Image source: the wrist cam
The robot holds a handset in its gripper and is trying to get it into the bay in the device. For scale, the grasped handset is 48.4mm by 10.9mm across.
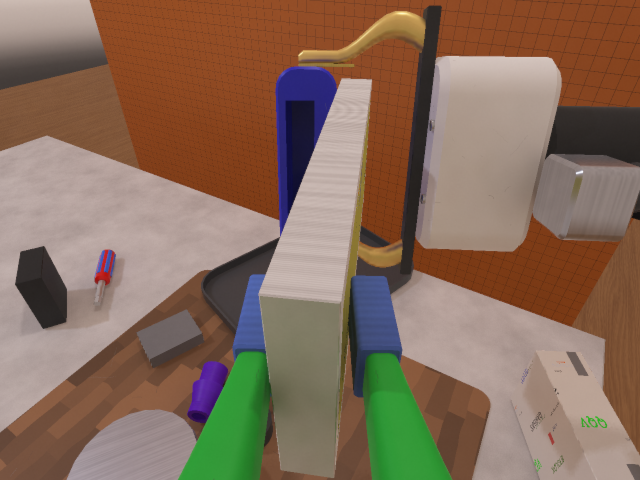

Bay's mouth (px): (300, 161)
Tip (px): (353, 142)
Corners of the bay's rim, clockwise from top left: (285, 100), (314, 100), (313, 216), (287, 216)
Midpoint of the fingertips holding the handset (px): (318, 298)
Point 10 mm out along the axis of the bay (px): (299, 167)
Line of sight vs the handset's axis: 22 degrees
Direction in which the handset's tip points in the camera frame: [0.14, -0.58, 0.81]
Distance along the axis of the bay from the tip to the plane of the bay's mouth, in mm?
Unclear when looking along the axis: roughly 0 to 16 mm. A side view would settle it.
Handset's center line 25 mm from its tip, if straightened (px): (359, 155)
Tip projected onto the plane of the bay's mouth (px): (352, 139)
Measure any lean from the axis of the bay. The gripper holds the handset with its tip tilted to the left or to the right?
The tip is tilted to the right.
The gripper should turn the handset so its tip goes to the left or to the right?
So the tip goes to the left.
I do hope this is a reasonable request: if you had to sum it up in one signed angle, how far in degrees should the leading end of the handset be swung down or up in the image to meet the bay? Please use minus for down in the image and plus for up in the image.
-12°
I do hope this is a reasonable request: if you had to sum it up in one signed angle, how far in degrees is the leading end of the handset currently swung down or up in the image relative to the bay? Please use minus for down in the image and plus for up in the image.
+12°
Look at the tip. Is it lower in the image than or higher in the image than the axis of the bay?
Higher
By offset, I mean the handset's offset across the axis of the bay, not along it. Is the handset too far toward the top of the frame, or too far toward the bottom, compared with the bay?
Too far toward the top
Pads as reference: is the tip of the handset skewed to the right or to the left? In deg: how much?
8 degrees right
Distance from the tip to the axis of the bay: 23.6 mm
